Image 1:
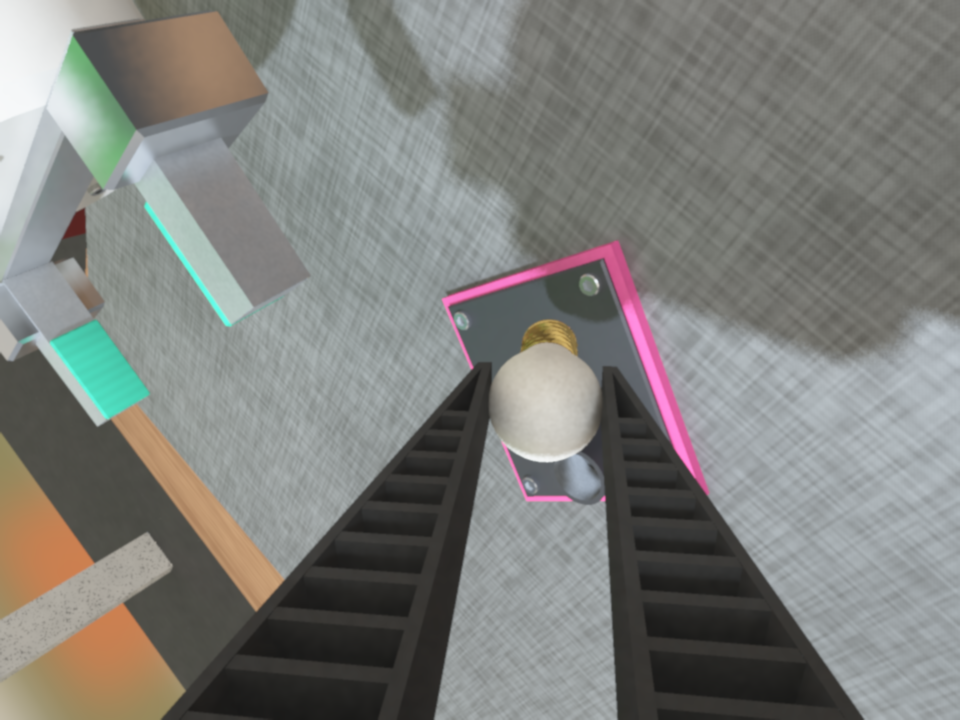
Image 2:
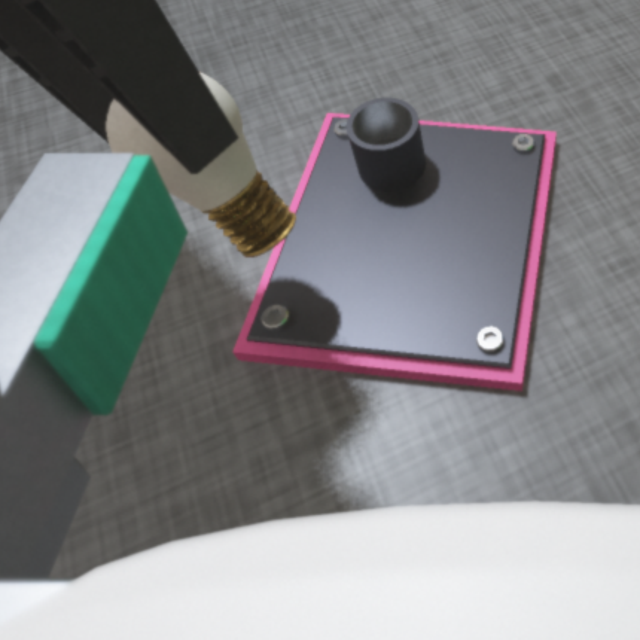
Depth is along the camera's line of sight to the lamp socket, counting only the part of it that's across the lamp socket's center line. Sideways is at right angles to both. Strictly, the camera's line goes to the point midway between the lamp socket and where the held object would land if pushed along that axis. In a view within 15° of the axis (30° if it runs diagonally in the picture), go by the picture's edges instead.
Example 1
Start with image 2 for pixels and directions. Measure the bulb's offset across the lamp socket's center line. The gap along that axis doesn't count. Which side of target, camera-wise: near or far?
Near.
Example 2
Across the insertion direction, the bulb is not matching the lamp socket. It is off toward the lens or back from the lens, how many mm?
Toward the lens, 28.9 mm.
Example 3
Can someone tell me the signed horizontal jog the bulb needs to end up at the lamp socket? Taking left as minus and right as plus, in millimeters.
+32.0 mm
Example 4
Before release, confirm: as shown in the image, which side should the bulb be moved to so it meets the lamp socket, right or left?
Right
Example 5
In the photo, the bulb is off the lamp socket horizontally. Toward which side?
The left side
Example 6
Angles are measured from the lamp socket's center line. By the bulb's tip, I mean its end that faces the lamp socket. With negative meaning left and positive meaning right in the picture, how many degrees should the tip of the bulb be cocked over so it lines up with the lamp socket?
-18°
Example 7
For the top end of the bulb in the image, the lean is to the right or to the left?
left
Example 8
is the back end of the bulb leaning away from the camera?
yes
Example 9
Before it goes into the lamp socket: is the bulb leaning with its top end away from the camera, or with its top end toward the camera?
away
